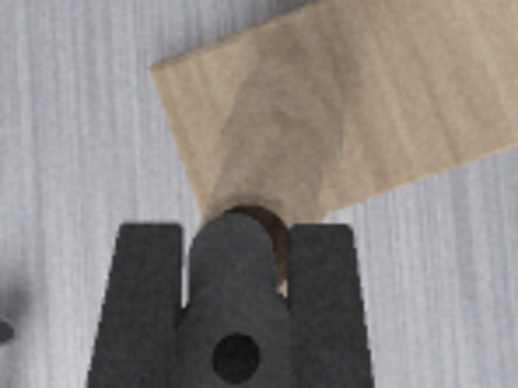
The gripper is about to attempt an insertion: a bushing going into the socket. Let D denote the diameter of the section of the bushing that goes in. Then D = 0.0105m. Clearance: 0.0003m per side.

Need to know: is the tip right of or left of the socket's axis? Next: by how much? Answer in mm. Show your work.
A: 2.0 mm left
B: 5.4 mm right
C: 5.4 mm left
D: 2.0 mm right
Tip at [230, 258], socket at [250, 250]
Gap along the axis ≈ 2.7 mm
Pushed straight in, it lands at [234, 246]
Its miss has a component of 16.2 px left
Scale that way ≈ 8.15 px/mm
Offset = 16.2 / 8.15 = 2.0 mm
Answer: A
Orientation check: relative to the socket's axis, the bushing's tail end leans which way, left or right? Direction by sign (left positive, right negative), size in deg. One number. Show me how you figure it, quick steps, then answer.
Tip at [230, 258]
10 mm back along its center line: [233, 306]
If it were straight, that would be at [215, 305]
The difference has a component of 17.2 px right
At about 8.96 px/mm, that's 17.2 / 8.96 = 1.9 mm
Its tail end leans asin(1.9 / 10) = 11° that way, so its tip points left
Answer: -11
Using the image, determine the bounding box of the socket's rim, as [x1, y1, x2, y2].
[206, 204, 294, 297]
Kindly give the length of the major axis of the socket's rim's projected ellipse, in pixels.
94 px
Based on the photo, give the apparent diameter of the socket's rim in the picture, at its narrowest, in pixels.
86 px
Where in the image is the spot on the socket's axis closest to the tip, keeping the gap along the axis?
[247, 262]
